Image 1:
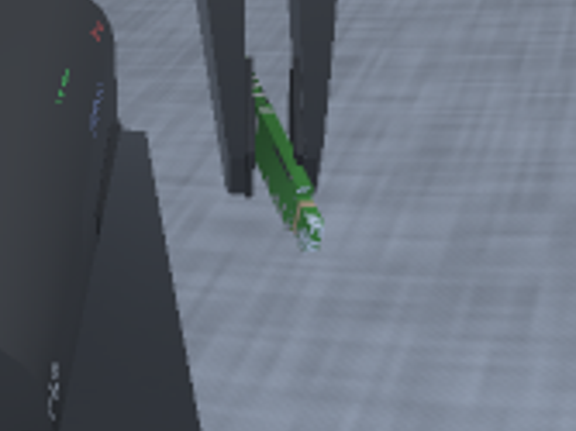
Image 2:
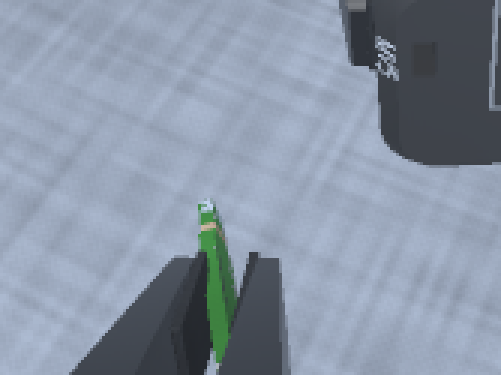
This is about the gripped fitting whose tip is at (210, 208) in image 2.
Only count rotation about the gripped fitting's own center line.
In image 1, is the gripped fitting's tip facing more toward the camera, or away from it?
Toward
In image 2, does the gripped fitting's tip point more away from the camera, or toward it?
Away
